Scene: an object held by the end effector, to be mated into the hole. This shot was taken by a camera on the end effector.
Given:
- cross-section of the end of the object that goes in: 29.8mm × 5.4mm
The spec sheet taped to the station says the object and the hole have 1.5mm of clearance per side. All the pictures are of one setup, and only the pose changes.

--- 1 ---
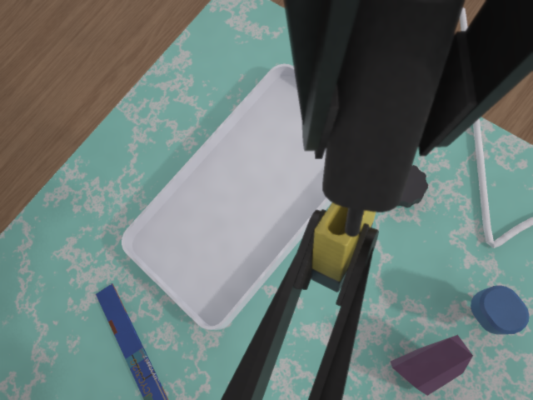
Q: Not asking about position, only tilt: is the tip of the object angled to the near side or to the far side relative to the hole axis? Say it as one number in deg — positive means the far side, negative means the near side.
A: -3.0
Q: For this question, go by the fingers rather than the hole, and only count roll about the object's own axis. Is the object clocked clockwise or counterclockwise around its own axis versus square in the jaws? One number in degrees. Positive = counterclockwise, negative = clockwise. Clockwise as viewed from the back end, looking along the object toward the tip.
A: -14.7
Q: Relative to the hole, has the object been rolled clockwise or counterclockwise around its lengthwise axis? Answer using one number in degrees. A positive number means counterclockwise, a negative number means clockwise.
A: 17.6
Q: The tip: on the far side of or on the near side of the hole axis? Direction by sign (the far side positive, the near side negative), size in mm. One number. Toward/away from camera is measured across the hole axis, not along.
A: -7
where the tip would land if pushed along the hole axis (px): [353, 218]

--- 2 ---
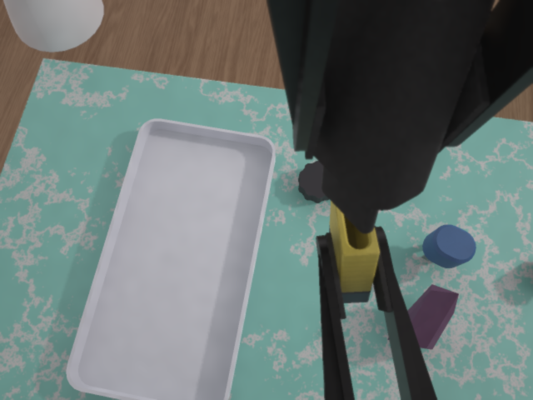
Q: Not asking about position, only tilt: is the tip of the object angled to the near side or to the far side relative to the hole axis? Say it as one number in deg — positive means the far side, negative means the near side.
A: -1.6
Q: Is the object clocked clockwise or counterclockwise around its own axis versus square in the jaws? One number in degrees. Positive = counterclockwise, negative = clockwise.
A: 30.8
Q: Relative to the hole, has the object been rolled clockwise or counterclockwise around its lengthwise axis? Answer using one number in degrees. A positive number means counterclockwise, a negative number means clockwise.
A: 30.8
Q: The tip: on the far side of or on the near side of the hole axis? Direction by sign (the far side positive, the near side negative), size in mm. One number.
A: -4
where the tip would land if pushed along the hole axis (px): [344, 222]

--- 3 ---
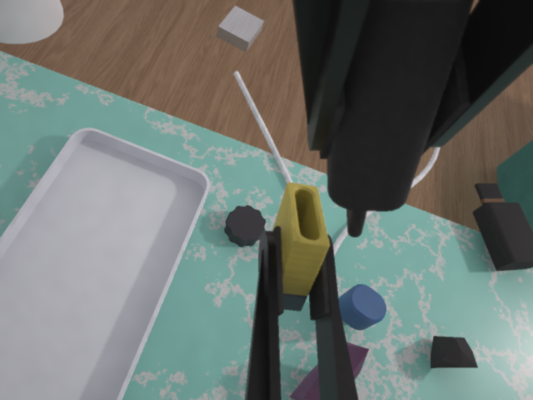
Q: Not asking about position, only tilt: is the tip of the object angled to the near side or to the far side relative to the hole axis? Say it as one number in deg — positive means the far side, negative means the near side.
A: 15.5
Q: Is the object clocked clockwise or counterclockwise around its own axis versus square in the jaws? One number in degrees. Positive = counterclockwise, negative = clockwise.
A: -5.2
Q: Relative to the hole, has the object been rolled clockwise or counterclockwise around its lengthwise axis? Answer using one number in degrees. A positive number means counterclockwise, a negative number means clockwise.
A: -5.2
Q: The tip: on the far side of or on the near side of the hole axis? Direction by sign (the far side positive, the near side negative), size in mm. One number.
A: -2
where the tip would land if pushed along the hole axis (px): [343, 229]

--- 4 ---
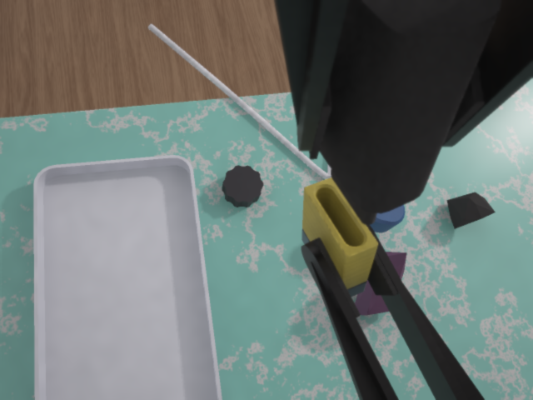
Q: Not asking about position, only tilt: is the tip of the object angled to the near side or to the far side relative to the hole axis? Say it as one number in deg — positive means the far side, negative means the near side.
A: 5.0
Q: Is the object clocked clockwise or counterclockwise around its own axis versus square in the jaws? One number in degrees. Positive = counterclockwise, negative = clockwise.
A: 23.3
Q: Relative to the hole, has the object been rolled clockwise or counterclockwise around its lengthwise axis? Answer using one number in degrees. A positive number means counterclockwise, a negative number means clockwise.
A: 1.1
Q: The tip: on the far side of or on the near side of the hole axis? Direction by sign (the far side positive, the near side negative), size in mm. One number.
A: 3
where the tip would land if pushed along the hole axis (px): [349, 209]

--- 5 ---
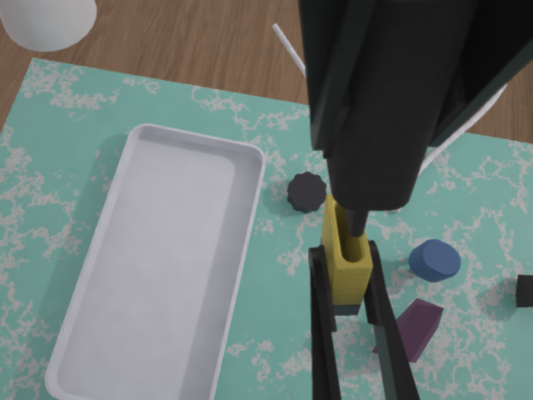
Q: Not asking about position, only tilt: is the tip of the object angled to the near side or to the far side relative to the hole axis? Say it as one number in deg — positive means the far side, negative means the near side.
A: 0.0
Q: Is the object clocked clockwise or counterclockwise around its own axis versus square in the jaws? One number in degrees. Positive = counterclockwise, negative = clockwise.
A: 0.0
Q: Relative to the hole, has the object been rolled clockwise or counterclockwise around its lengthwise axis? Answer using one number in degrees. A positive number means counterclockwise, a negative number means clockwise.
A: 0.0
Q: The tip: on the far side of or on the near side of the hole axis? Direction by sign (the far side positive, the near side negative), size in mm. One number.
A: 0
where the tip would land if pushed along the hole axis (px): [347, 228]
